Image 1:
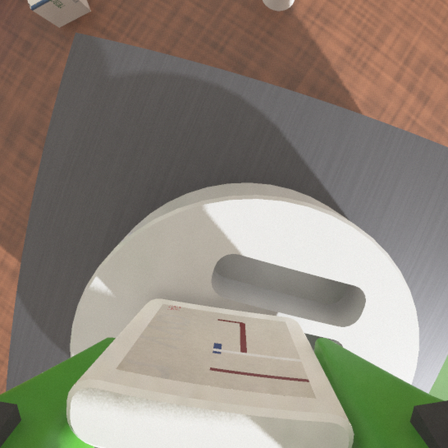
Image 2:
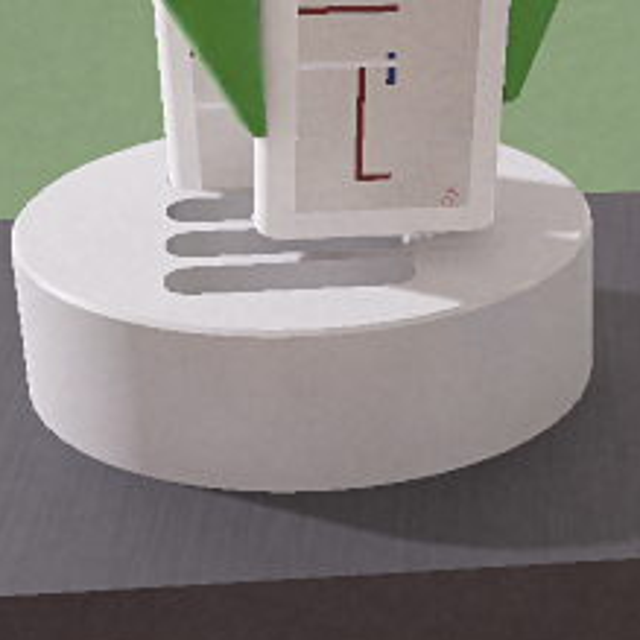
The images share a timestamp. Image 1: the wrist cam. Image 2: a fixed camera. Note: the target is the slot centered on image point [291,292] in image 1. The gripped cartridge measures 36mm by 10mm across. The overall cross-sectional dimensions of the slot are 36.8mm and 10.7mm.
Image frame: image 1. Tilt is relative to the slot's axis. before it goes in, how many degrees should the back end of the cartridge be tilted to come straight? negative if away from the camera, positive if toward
-9°
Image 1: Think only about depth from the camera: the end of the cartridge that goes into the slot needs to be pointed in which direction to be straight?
Toward the camera
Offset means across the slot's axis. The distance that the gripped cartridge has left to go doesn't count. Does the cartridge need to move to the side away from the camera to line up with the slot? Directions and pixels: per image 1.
No
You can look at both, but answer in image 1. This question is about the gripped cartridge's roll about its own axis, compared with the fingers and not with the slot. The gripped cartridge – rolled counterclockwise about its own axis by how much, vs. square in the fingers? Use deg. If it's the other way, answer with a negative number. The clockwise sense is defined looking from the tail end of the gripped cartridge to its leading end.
-8
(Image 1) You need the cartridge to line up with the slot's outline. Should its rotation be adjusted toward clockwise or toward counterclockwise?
It should be adjusted toward clockwise.
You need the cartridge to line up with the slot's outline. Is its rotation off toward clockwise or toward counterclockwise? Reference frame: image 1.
It's off toward counterclockwise.
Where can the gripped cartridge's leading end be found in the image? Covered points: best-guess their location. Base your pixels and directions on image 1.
(221, 329)
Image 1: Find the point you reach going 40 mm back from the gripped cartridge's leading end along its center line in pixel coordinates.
(211, 412)
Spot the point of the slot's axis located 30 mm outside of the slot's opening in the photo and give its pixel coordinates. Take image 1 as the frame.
(319, 356)
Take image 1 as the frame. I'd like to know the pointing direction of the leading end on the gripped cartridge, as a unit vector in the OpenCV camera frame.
[0.04, 0.01, 1.00]
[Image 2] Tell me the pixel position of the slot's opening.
(289, 275)
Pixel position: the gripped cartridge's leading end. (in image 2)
(374, 223)
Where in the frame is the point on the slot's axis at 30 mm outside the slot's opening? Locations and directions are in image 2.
(276, 75)
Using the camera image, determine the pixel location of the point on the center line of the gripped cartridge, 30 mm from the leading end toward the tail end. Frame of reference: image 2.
(382, 35)
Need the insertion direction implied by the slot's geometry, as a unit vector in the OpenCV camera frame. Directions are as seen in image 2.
[0.00, 0.85, 0.53]
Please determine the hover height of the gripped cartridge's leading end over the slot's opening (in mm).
3 mm
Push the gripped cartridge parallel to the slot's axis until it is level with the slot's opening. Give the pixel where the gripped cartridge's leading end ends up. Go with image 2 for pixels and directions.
(374, 242)
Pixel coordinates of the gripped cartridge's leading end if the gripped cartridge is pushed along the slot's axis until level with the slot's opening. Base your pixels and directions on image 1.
(221, 323)
